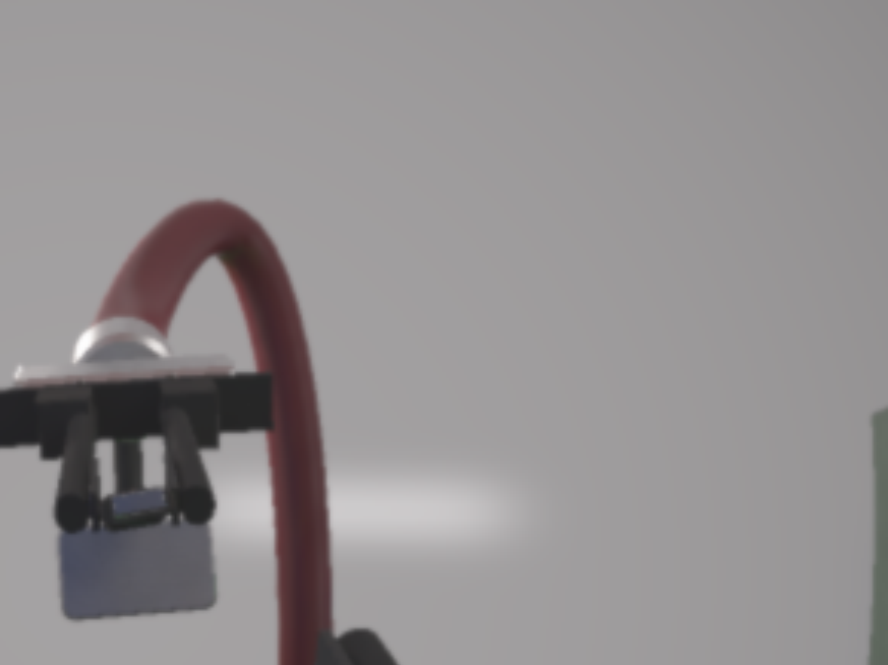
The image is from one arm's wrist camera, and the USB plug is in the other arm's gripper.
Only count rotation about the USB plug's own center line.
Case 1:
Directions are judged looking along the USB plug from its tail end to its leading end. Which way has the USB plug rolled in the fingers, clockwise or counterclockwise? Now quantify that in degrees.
clockwise, 6 degrees
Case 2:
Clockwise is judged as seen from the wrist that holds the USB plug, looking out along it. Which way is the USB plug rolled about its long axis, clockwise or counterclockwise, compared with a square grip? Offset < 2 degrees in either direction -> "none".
clockwise
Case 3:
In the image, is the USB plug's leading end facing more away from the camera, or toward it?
toward
